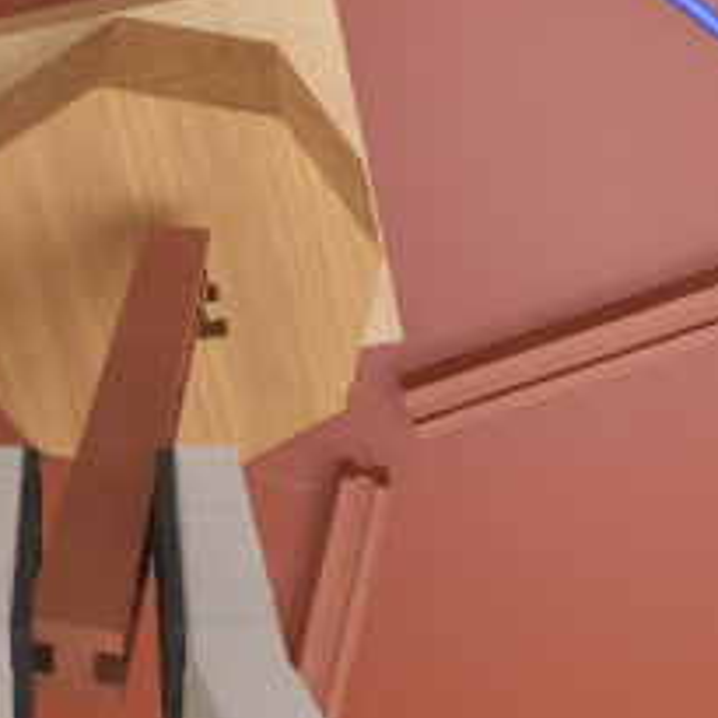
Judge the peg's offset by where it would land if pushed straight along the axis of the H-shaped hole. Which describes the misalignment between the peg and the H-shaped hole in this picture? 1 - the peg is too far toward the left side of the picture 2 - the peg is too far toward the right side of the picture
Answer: 1
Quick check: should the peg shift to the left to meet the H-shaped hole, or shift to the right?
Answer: It should shift to the right.
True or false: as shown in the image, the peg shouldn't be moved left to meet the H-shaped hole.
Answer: True
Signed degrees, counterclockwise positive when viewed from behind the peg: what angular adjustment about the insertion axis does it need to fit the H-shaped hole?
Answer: +14
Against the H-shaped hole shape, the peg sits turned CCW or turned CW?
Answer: CW
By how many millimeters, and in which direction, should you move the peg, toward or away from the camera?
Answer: 18 mm away from the camera
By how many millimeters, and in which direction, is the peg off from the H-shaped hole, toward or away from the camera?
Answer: 18 mm toward the camera
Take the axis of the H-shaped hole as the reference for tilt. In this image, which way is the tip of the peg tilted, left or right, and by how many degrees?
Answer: Right, 4 degrees
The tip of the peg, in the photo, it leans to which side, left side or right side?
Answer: right
